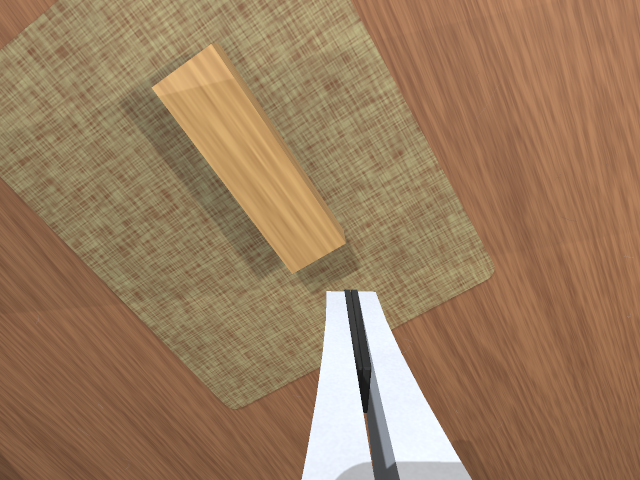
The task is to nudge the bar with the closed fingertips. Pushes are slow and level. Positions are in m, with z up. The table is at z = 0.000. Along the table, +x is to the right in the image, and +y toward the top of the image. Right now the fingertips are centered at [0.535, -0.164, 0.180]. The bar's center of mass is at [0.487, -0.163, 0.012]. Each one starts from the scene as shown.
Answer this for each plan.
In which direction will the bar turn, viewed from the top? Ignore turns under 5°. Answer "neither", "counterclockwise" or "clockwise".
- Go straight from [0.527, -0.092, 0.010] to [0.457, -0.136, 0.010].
counterclockwise
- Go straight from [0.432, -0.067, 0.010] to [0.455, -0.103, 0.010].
neither
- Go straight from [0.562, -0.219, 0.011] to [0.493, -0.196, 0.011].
clockwise
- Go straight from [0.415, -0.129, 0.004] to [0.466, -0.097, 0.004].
clockwise
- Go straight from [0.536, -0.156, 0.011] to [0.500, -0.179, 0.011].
clockwise
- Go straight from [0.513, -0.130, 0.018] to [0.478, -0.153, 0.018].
counterclockwise
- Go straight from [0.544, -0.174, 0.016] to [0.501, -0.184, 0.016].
clockwise
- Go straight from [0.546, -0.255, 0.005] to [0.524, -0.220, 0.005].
neither
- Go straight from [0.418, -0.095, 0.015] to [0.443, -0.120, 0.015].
neither
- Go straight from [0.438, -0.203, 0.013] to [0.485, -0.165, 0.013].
neither
